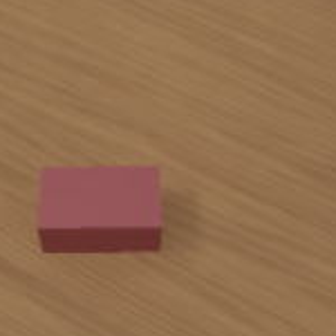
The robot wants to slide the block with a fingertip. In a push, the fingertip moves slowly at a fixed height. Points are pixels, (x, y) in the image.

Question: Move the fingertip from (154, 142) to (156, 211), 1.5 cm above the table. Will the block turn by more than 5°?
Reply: Yes.
